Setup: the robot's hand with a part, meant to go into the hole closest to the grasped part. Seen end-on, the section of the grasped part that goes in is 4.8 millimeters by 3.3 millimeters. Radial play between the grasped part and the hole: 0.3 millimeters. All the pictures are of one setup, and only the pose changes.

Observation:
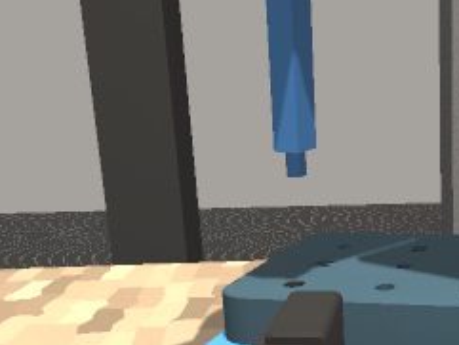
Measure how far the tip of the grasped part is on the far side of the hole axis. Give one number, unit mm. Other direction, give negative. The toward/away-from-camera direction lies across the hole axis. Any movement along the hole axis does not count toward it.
0.8
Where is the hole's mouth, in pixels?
(294, 284)

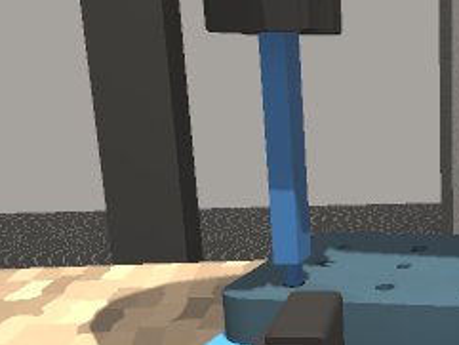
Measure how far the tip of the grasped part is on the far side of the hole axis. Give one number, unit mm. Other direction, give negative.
0.0
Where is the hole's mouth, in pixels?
(294, 284)

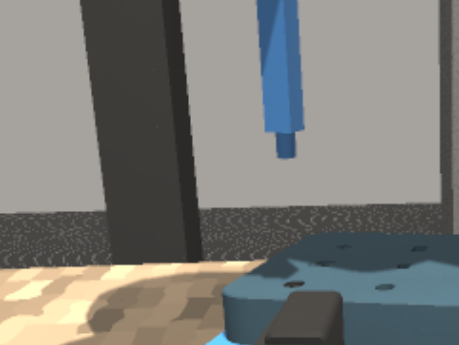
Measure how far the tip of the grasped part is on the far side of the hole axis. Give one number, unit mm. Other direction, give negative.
0.0
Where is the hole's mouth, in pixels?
(294, 284)

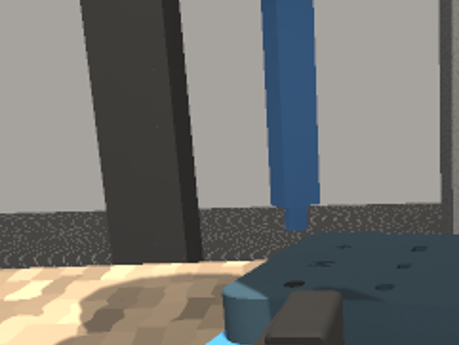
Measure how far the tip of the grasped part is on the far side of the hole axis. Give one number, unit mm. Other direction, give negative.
3.1
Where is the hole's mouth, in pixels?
(294, 284)

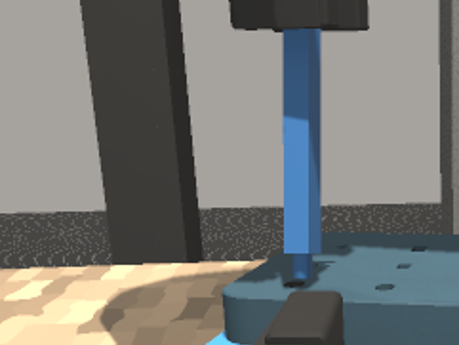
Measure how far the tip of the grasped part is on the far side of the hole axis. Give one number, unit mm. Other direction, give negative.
-3.2
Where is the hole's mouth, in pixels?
(294, 284)
